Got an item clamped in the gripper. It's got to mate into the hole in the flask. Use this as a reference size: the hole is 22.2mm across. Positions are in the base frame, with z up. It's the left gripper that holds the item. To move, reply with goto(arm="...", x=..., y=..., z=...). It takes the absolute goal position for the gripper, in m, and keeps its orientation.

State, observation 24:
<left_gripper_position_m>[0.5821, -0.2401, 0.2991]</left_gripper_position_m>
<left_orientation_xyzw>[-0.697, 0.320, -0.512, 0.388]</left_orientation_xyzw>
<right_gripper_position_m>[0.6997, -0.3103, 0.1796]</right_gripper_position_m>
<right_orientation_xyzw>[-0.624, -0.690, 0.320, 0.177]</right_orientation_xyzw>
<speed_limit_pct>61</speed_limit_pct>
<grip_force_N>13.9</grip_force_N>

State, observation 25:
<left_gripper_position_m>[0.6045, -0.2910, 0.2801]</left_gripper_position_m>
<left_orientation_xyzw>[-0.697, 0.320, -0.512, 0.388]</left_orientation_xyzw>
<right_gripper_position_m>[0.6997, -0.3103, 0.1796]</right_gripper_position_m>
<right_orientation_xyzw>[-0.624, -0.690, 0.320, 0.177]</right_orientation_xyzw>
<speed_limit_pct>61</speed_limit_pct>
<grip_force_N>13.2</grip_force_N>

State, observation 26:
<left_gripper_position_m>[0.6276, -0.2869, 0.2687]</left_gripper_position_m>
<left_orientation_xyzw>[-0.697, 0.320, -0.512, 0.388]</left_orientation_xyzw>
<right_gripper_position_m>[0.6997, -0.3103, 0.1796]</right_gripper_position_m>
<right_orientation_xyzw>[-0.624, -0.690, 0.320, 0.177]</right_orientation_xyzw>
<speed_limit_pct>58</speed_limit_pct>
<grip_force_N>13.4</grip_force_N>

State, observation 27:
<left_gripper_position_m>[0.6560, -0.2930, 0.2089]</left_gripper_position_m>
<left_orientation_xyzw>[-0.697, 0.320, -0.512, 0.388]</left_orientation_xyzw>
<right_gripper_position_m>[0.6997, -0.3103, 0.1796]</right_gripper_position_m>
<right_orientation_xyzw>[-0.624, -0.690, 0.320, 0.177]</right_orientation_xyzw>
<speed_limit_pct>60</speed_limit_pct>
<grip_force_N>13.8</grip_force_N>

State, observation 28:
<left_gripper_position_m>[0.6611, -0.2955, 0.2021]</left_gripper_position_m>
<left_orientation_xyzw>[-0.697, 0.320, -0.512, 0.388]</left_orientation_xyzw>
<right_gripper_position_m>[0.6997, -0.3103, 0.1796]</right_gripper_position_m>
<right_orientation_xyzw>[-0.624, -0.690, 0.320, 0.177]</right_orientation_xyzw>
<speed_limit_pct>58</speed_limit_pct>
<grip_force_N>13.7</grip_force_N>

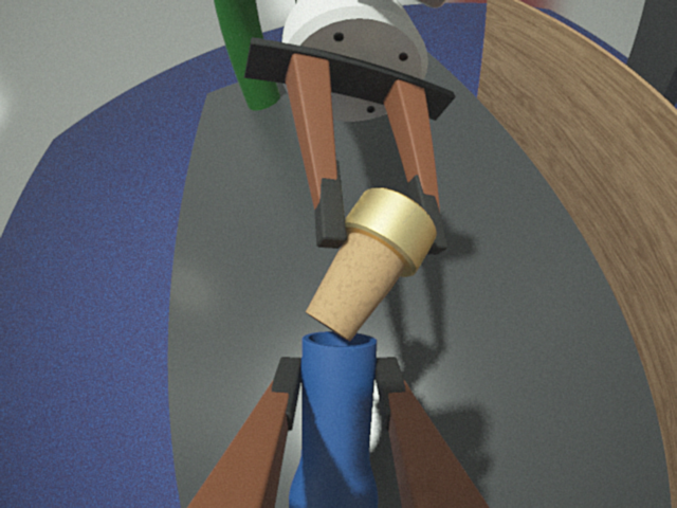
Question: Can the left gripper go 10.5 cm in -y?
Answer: goto(arm="left", x=0.6611, y=-0.4005, z=0.2021)
